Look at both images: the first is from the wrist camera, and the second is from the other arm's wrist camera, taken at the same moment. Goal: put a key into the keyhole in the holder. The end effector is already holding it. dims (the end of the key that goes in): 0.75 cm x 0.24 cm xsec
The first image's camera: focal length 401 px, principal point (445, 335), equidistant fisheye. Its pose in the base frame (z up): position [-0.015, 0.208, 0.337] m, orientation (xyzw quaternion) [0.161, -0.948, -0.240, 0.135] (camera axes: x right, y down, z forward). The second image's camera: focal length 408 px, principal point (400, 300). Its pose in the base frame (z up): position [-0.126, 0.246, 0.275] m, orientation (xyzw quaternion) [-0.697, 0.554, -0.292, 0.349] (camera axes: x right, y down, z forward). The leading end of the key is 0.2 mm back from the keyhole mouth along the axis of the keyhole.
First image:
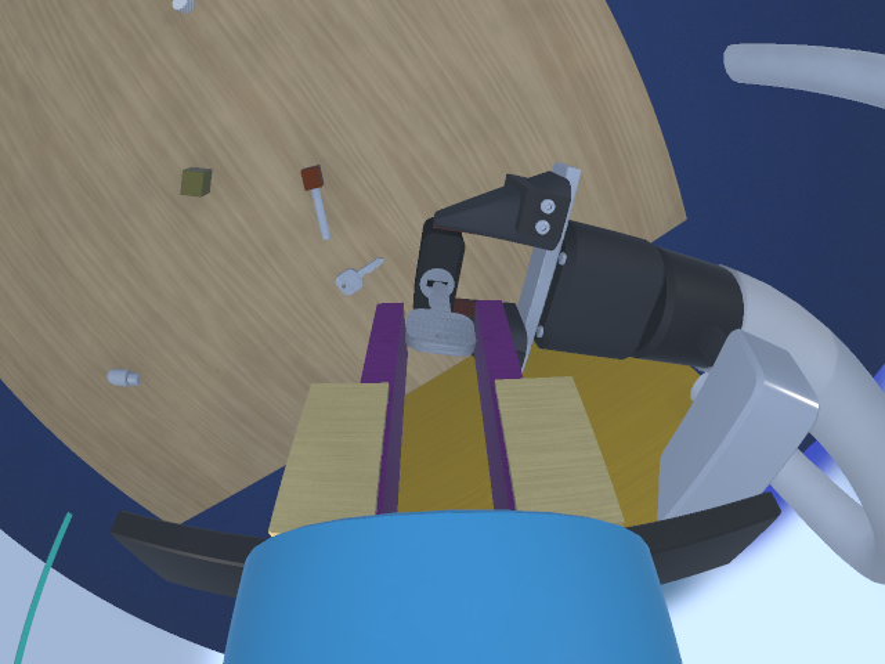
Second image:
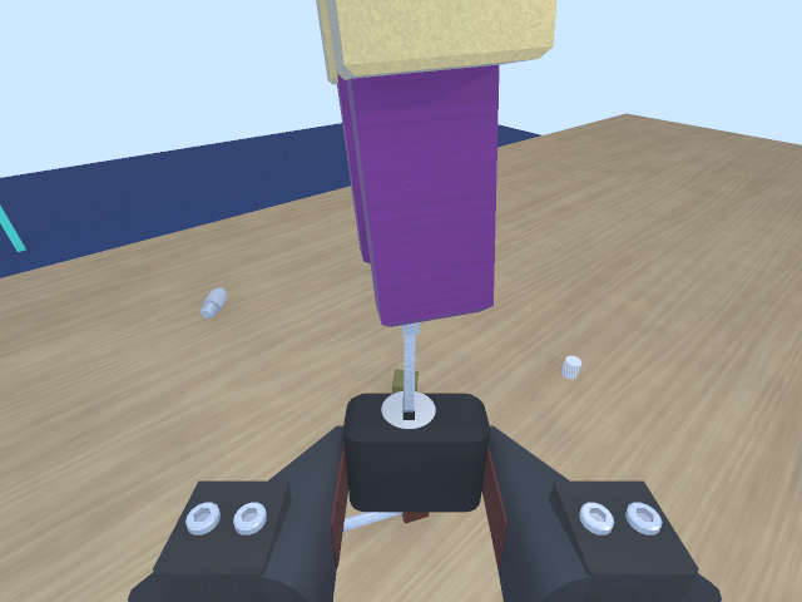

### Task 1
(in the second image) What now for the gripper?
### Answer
It's lined up and straight, so guide it straight in.
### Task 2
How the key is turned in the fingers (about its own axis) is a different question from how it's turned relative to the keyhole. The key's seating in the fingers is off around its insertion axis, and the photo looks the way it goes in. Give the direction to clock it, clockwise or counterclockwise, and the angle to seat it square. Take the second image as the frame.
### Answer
counterclockwise, 11°
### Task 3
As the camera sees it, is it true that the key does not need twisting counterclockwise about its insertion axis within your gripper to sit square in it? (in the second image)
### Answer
No
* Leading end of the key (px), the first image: (437, 284)
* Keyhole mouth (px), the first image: (437, 284)
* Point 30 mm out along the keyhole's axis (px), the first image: (439, 320)
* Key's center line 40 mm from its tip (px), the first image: (440, 336)
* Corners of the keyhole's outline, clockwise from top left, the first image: (427, 279), (447, 282), (446, 289), (426, 286)
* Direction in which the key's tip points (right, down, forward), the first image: [-0.04, -0.50, 0.86]
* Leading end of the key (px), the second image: (408, 408)
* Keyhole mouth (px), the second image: (408, 408)
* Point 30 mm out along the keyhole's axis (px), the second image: (409, 303)
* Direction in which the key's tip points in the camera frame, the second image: [0.00, 0.88, 0.47]
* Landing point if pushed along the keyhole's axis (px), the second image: (408, 409)
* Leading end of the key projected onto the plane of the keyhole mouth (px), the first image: (437, 284)
